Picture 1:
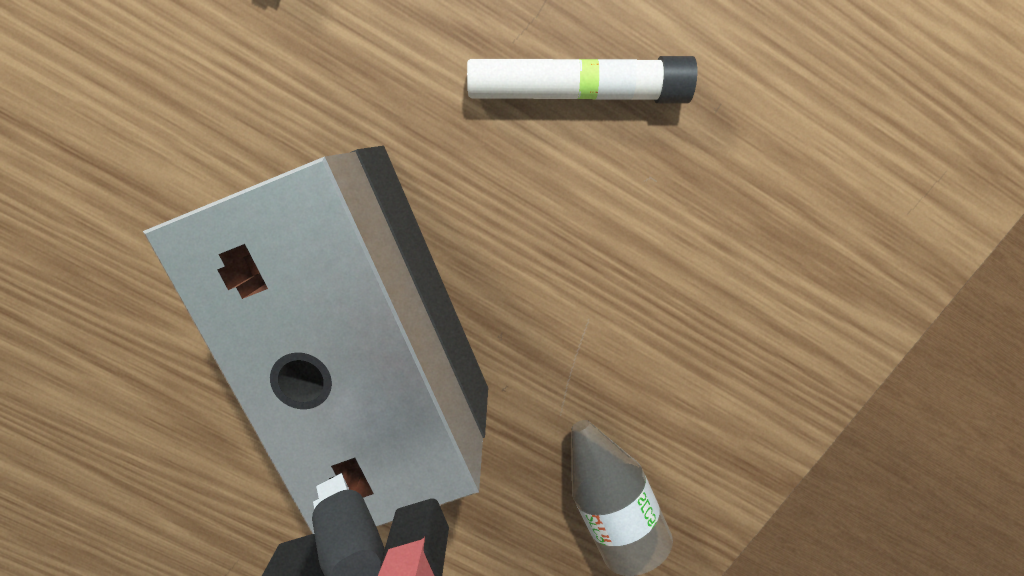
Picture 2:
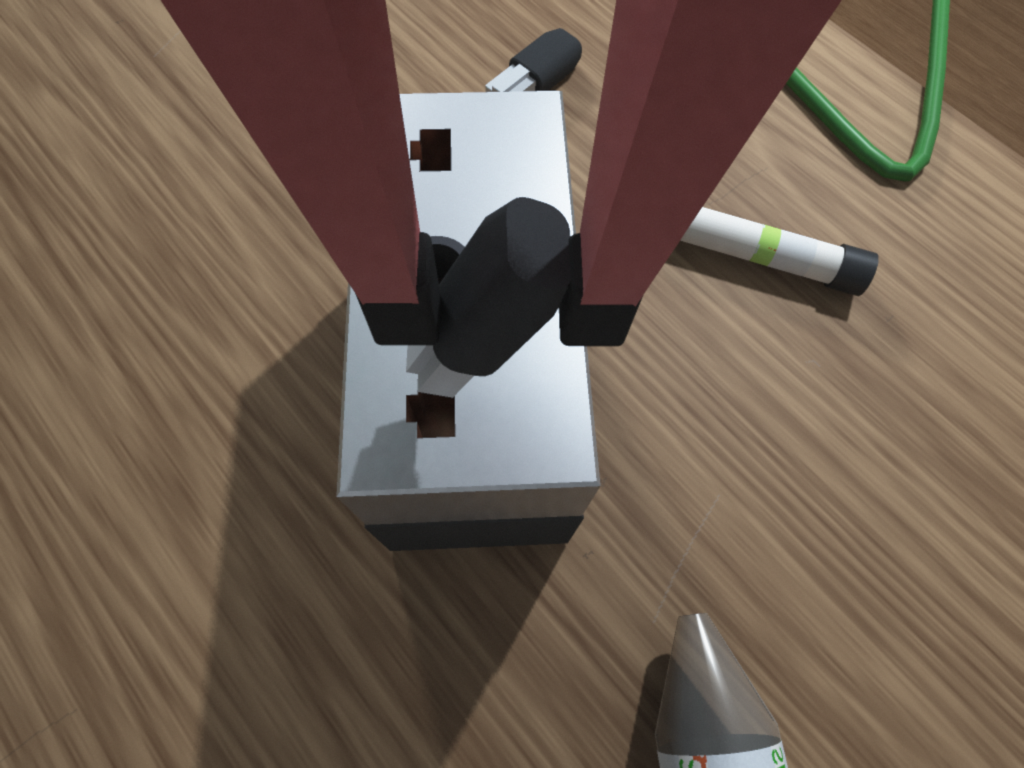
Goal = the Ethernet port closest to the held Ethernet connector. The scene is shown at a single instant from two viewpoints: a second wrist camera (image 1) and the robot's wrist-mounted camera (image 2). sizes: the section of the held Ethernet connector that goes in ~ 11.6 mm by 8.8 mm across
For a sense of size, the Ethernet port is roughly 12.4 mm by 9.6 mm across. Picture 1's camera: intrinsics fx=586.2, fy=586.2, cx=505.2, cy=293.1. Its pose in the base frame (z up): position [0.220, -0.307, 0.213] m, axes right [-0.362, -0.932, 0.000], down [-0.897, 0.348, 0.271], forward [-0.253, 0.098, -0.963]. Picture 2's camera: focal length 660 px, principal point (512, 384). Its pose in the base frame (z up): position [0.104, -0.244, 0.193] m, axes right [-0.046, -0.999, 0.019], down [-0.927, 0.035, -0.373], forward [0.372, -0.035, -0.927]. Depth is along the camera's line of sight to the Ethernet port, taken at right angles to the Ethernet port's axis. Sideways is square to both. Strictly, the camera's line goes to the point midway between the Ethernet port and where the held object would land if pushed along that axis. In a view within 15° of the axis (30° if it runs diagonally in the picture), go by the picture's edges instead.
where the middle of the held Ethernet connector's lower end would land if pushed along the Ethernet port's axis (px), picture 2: (441, 392)
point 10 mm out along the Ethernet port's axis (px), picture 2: (431, 388)
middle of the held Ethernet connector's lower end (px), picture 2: (435, 365)
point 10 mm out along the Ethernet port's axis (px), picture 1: (342, 502)
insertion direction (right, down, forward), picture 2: [-0.02, 0.37, 0.93]
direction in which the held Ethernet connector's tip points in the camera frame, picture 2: [-0.43, 0.37, 0.82]
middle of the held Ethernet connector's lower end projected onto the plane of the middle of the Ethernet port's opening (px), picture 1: (351, 469)
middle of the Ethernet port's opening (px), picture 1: (352, 480)
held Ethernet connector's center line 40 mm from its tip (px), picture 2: (539, 242)
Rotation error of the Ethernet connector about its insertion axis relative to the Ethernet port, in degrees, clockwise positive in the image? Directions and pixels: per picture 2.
+2.4
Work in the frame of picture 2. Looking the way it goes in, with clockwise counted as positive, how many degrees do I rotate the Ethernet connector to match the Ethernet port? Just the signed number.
-2.4
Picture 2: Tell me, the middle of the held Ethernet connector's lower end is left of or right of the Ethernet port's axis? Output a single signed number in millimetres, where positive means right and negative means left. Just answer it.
+1.8
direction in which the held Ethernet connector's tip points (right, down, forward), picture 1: [-0.38, -0.08, 0.92]
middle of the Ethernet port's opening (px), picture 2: (436, 407)
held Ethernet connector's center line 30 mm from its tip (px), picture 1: (354, 558)
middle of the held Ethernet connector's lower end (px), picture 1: (338, 498)
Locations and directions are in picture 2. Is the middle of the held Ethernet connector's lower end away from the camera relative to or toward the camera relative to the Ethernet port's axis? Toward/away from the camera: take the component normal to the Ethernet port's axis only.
away
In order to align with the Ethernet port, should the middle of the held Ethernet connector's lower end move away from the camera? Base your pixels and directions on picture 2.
no
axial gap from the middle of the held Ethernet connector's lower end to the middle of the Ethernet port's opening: 13.3 mm
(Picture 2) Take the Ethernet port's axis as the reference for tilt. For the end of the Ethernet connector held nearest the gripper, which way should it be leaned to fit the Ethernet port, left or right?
left
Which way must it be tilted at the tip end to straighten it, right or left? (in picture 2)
right
